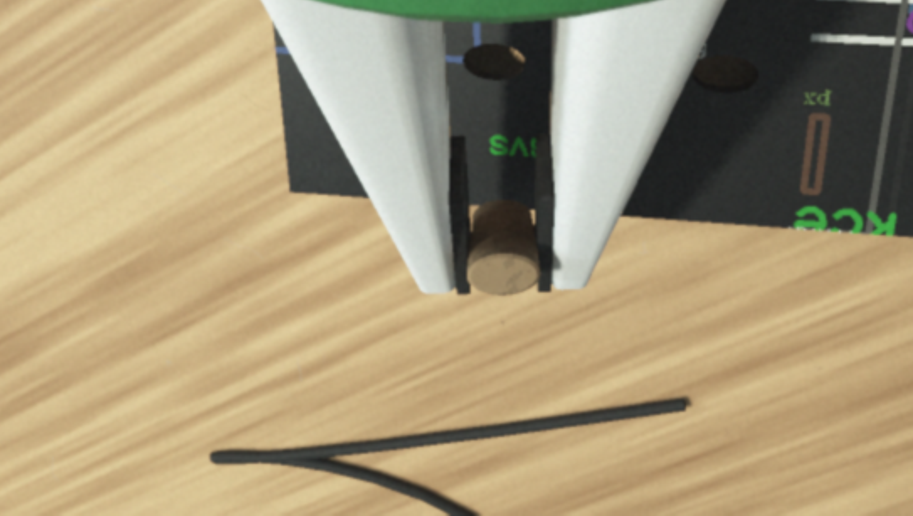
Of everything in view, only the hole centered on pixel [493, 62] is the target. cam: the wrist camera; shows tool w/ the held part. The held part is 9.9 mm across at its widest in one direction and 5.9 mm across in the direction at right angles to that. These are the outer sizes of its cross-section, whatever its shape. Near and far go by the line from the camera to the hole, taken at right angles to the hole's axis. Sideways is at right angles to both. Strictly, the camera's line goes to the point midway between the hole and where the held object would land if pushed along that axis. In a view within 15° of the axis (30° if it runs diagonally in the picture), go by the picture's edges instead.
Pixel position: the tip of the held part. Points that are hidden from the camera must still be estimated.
[502, 216]

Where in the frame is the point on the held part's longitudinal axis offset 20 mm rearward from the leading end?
[503, 252]

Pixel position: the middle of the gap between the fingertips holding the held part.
[503, 261]

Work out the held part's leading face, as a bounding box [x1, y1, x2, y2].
[475, 201, 529, 230]

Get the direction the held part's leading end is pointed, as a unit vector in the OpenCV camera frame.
[-0.04, -0.15, 0.99]

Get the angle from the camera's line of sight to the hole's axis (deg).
22

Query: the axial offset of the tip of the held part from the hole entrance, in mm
6.3

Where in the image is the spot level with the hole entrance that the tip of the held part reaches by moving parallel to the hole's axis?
[508, 199]

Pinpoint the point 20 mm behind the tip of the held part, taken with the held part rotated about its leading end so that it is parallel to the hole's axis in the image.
[478, 280]

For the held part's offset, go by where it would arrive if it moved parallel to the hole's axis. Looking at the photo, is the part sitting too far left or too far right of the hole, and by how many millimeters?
Too far right, 11.6 mm

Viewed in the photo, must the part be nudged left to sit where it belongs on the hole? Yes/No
Yes

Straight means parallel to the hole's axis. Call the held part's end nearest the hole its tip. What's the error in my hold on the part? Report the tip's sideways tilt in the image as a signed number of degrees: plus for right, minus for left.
-4°

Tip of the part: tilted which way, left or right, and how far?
4° to the left

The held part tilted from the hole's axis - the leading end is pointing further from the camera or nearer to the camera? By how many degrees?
16° further

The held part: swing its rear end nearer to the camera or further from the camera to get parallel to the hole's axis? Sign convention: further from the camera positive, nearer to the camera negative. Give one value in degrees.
16

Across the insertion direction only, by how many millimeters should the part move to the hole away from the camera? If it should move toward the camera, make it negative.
-21.9 mm

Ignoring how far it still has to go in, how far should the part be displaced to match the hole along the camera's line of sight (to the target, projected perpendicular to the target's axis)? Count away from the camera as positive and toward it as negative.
-21.9 mm
